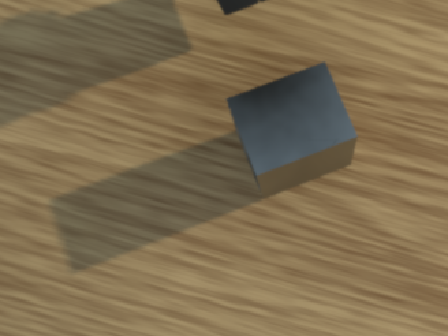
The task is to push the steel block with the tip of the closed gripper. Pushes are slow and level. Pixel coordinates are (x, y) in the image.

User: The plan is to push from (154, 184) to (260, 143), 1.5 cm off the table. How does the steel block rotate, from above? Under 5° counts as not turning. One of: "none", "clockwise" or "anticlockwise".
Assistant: none
